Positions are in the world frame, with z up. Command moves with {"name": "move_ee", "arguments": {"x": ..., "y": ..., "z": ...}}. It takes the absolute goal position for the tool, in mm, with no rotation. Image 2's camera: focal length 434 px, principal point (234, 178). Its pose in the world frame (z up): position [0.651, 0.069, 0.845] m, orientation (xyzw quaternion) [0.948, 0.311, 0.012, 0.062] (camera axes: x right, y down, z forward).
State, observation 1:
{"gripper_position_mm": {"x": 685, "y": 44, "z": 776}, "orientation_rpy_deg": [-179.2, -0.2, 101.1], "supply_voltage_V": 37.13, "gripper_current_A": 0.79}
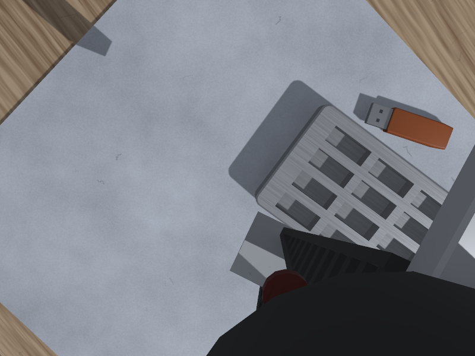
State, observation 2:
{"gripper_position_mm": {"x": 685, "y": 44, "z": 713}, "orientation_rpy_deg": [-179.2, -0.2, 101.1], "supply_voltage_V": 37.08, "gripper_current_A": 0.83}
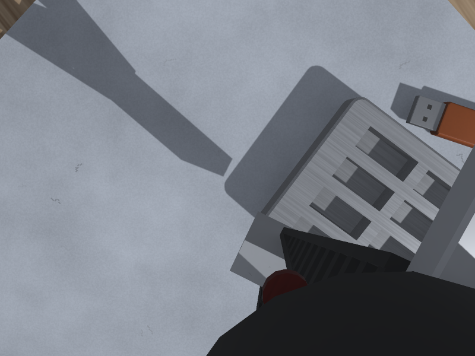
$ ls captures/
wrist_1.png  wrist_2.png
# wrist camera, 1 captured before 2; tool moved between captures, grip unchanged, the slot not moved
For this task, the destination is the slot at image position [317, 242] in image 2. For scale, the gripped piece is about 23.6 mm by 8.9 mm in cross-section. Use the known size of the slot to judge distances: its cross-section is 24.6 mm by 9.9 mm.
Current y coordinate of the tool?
44
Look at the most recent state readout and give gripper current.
0.83 A
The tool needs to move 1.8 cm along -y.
{"name": "move_ee", "arguments": {"x": 685, "y": 26, "z": 713}}
